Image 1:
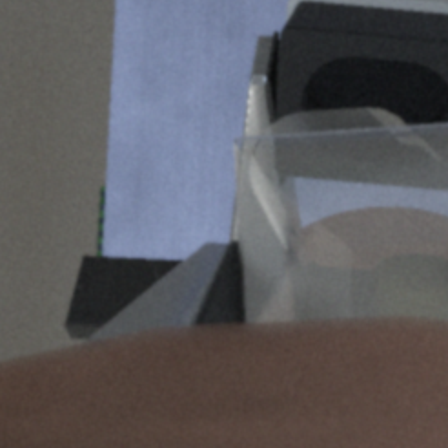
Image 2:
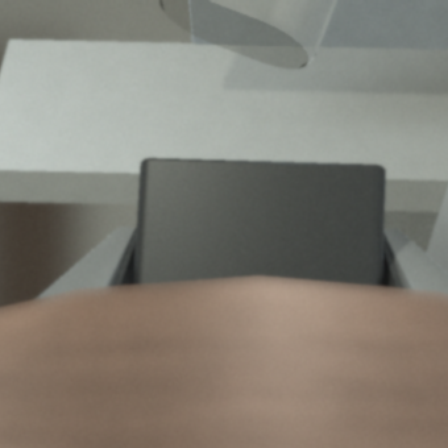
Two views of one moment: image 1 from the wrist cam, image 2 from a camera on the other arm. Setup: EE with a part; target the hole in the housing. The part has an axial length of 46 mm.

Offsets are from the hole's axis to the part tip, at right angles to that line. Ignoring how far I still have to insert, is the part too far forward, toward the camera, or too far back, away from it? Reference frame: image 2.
It's too far forward.
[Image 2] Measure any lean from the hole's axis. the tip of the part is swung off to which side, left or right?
left
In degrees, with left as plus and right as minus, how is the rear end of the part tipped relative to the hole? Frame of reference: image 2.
-18°
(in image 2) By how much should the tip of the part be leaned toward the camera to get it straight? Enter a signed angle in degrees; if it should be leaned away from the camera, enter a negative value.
2°
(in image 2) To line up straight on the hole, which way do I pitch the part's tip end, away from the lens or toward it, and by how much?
Toward the lens, 2°
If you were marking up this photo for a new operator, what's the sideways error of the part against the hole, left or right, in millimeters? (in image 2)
Left, 5 mm
